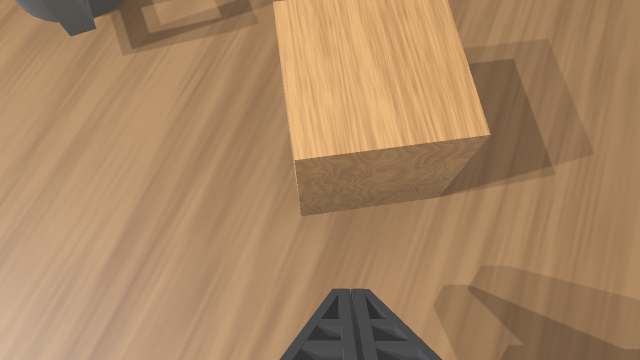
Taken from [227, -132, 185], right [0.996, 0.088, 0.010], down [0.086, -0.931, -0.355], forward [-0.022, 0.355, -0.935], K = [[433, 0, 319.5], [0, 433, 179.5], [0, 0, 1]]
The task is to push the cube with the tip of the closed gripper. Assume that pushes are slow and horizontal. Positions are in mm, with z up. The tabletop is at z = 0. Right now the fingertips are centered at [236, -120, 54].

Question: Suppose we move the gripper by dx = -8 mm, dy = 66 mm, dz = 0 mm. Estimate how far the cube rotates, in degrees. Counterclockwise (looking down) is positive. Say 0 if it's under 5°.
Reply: -17
